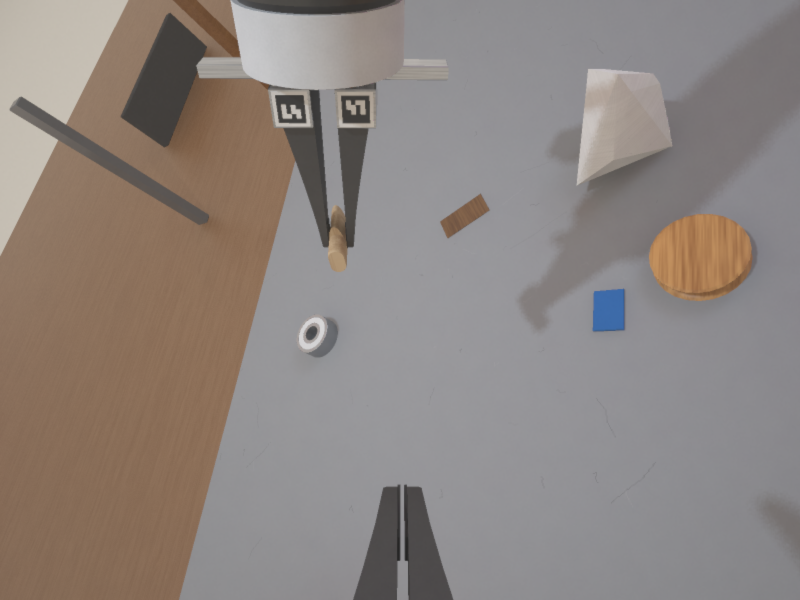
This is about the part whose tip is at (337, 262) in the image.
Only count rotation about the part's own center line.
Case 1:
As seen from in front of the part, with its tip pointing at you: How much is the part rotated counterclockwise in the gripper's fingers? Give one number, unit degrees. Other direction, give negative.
+9

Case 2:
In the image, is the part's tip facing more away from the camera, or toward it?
toward
